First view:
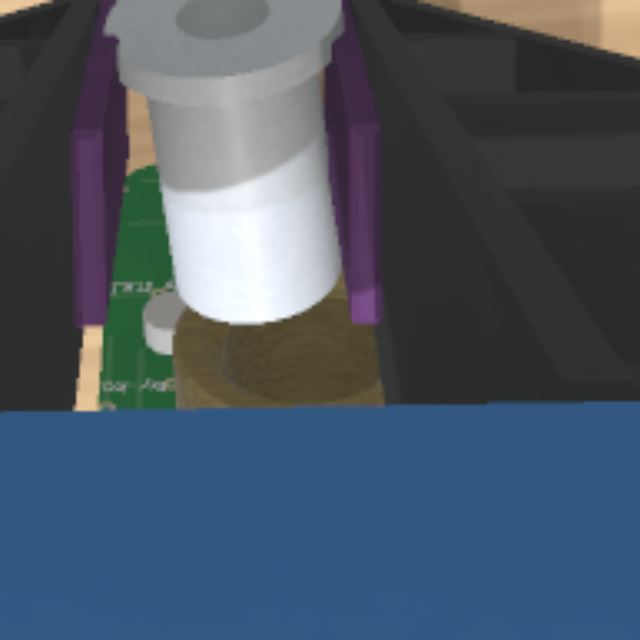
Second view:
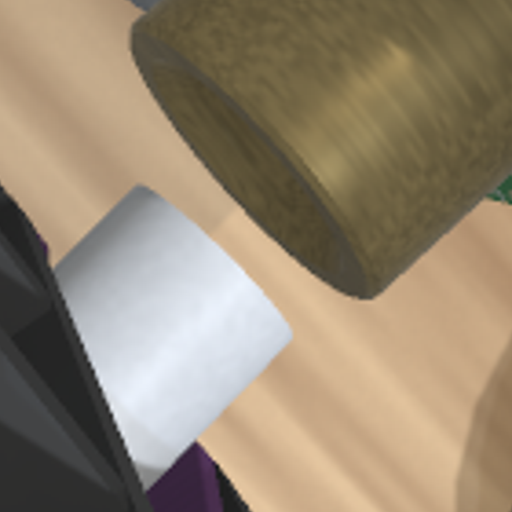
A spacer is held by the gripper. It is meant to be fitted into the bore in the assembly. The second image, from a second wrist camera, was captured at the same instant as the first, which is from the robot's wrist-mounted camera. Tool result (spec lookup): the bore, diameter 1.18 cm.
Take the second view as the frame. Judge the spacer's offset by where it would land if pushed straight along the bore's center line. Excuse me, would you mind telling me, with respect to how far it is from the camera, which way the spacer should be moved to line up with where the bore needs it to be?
Nearer the camera
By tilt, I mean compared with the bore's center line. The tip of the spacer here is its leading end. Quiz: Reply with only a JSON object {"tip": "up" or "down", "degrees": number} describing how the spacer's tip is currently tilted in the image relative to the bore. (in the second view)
{"tip": "up", "degrees": 4}
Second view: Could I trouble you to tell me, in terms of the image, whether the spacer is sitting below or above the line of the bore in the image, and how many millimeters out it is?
Below, 2.5 mm
